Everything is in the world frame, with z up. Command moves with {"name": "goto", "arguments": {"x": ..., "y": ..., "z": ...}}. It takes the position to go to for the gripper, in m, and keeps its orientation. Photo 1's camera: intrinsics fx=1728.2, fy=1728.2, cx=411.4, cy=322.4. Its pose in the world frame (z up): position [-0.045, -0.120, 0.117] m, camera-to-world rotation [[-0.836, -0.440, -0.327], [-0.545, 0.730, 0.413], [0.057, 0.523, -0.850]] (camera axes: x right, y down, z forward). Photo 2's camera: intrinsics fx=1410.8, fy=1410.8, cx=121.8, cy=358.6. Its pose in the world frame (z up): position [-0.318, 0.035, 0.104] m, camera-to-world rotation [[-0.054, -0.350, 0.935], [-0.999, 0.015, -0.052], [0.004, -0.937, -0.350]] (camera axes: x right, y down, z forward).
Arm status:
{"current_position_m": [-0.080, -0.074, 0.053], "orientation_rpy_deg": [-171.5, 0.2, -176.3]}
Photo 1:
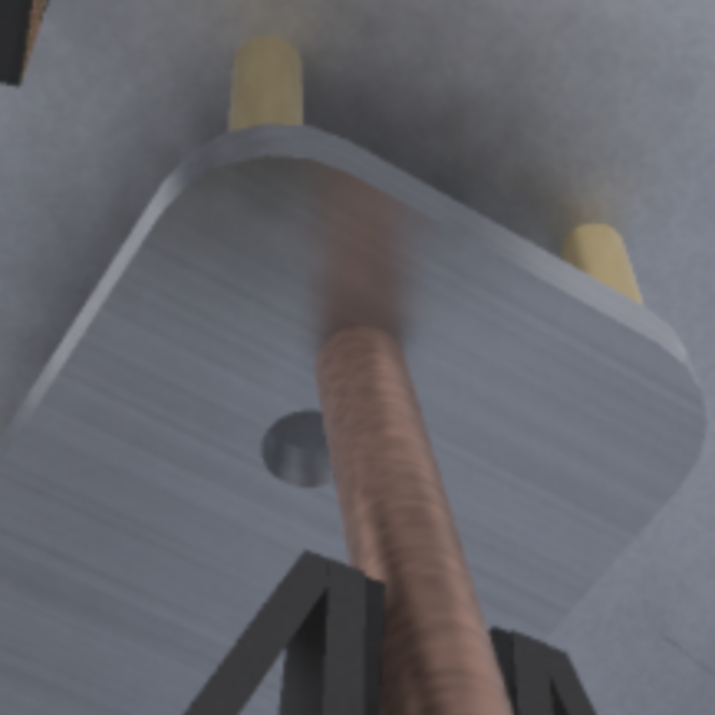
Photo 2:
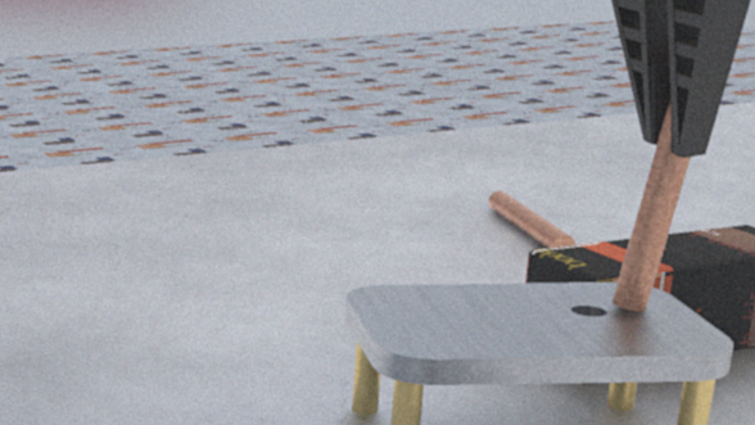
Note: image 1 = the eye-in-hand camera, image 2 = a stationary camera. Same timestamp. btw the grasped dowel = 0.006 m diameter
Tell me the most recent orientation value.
[-171.5, 0.2, -176.3]

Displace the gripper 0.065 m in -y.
{"name": "goto", "arguments": {"x": -0.080, "y": -0.139, "z": 0.053}}

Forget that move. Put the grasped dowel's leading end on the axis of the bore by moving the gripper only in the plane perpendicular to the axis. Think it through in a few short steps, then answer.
Now at [-0.080, -0.074, 0.053]
Move by [-0.001, 0.008, 0.000]
x: -0.080 - 0.001 = -0.081
y: -0.074 + 0.008 = -0.066
z: 0.053 + 0.000 = 0.053
Answer: {"name": "goto", "arguments": {"x": -0.081, "y": -0.066, "z": 0.053}}
